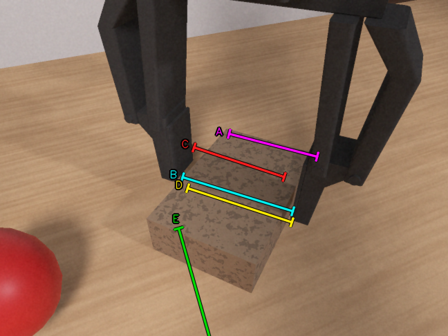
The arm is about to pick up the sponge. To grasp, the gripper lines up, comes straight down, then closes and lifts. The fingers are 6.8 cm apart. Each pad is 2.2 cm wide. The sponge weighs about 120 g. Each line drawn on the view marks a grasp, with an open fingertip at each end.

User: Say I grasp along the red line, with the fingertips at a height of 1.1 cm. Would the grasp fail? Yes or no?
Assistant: Yes
